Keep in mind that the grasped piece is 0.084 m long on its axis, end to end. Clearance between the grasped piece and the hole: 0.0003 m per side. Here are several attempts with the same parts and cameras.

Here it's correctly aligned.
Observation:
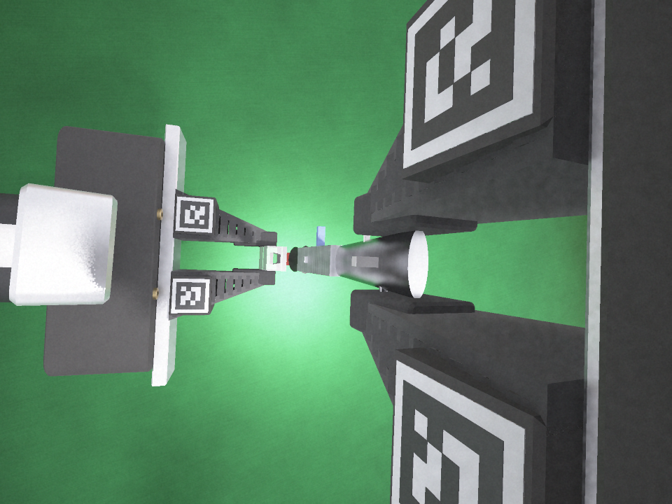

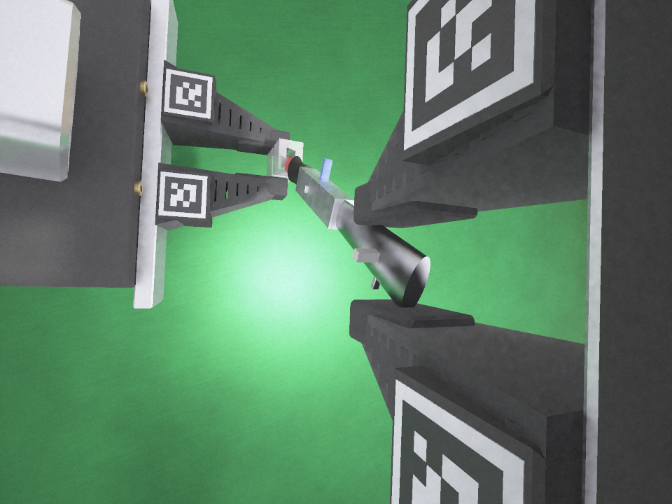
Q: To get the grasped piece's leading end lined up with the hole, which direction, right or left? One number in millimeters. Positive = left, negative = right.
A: -1.0
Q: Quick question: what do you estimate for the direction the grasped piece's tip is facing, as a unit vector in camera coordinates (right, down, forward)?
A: [-0.36, -0.45, 0.82]
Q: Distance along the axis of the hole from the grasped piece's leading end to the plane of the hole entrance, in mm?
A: 1.2 mm

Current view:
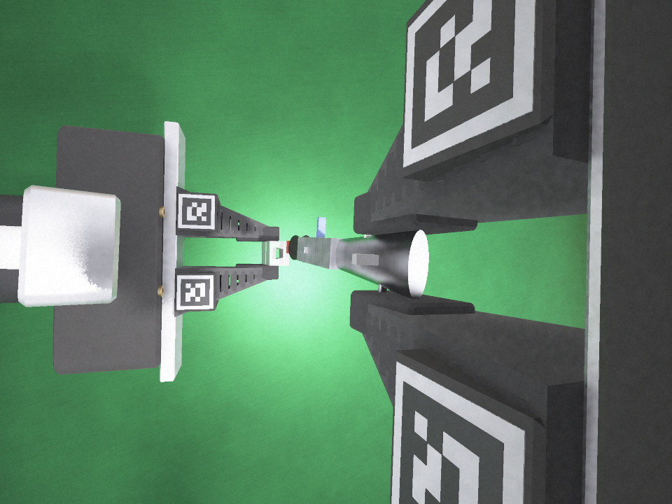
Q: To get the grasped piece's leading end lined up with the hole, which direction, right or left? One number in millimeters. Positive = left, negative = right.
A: -1.5
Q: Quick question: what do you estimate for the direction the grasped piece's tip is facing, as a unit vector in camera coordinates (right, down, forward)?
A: [-0.37, -0.05, 0.93]
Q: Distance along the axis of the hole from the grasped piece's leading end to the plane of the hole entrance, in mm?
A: Unclear when looking along the axis: probably 14 to 31 mm. A look from the side would help.

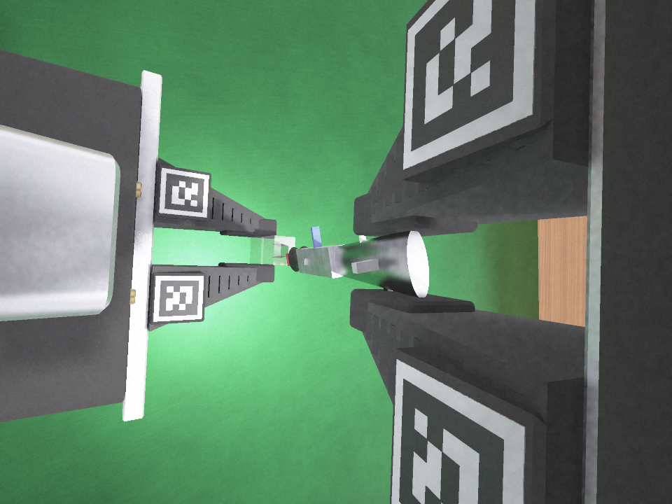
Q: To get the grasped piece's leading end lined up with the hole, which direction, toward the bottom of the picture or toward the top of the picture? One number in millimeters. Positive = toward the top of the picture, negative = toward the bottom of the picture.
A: +3.2
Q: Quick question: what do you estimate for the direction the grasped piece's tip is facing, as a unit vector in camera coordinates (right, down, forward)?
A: [-0.37, 0.01, 0.93]
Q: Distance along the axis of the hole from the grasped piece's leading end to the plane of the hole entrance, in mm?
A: 1.1 mm

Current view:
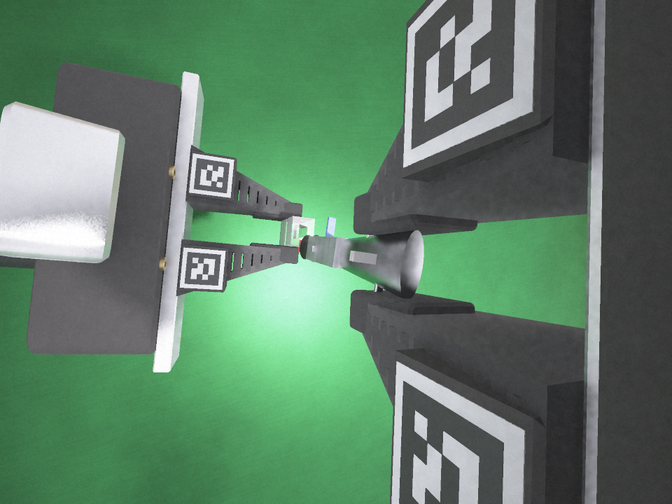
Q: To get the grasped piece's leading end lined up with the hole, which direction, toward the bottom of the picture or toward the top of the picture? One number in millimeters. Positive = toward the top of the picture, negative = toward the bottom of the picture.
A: +5.8
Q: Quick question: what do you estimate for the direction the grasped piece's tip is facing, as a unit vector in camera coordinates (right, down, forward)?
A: [-0.30, -0.05, 0.95]
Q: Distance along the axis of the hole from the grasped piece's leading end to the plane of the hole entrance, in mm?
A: 1.5 mm

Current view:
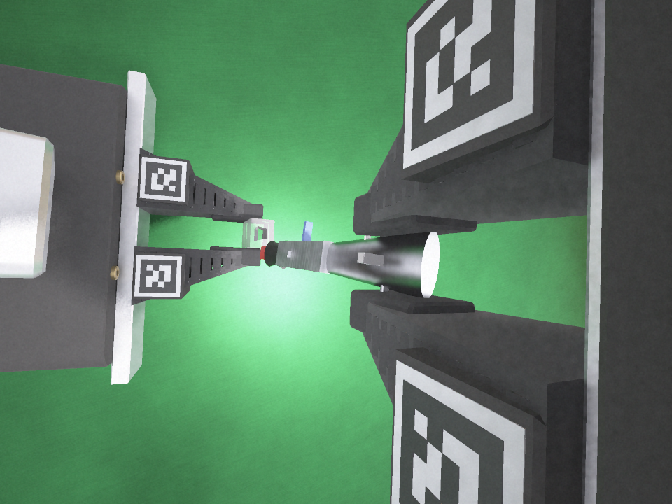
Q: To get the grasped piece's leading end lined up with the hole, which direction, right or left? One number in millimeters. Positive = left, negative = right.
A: -0.5
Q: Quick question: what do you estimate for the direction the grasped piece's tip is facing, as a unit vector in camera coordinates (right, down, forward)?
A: [-0.50, -0.02, 0.86]
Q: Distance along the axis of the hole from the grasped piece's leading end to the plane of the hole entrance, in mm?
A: Unclear when looking along the axis: probably 0 to 10 mm. A look from the side would help.

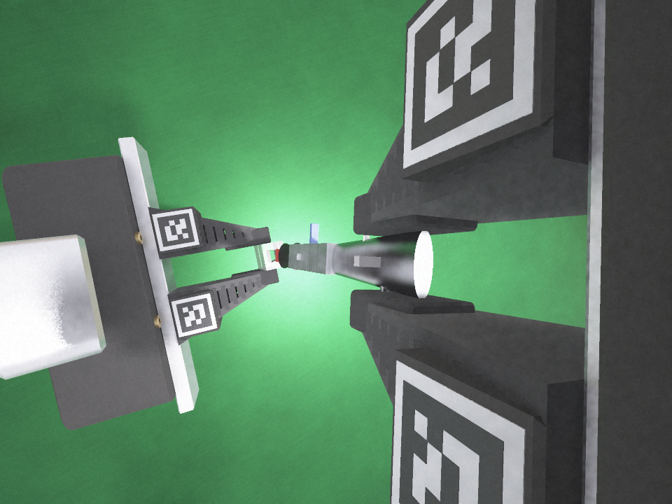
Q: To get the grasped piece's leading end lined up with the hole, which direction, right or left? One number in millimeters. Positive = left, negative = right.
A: -1.2
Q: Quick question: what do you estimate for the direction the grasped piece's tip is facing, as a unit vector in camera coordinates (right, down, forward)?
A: [-0.43, -0.01, 0.90]
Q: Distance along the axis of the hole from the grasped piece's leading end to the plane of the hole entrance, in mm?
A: Unclear when looking along the axis: probably 4 to 20 mm. A look from the side would help.
